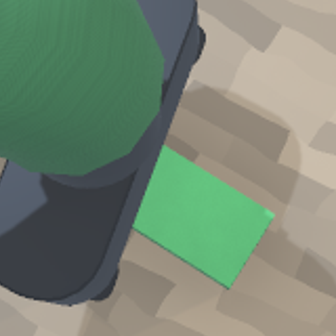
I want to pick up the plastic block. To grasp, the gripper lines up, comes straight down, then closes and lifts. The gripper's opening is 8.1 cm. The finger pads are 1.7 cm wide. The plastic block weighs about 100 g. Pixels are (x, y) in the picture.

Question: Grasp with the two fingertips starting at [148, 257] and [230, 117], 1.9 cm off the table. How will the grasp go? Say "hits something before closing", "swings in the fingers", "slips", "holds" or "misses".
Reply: holds
